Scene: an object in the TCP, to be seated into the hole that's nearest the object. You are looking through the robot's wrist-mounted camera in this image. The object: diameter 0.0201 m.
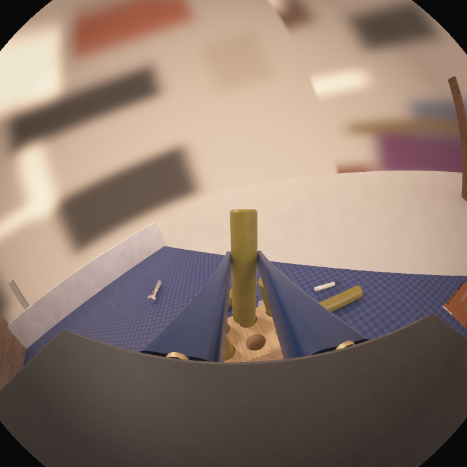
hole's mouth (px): [255, 342]
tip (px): [244, 318]
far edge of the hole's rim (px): [252, 334]
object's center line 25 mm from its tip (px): [244, 295]
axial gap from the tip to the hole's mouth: 47.1 mm
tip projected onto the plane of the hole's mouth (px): [255, 345]
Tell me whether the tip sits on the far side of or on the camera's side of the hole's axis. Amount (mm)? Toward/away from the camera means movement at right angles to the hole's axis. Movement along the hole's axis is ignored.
camera's side, 3.9 mm
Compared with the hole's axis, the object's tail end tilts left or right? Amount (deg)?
right, 18 deg
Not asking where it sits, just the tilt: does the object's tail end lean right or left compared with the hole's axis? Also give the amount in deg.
right, 18 deg
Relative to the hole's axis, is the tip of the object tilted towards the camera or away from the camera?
towards
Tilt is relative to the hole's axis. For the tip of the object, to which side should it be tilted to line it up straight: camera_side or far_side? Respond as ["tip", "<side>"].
["tip", "far_side"]
